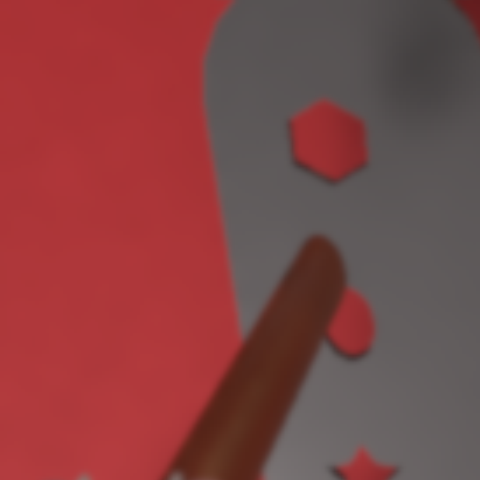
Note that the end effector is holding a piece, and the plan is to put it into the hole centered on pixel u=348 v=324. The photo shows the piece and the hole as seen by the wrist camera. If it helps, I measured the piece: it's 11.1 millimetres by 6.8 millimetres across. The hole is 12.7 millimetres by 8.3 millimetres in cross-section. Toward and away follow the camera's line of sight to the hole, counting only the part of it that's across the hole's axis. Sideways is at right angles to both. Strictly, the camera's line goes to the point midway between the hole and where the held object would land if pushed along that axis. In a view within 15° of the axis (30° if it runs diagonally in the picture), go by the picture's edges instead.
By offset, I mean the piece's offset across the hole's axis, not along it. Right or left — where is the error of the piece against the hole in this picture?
Left
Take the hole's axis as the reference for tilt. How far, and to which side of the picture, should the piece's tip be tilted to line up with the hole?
2° to the left
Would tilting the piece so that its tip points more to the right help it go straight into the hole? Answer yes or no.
no
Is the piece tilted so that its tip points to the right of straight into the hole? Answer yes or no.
yes
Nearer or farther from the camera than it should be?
nearer
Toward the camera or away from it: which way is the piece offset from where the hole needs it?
Toward
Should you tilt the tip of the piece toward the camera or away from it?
toward
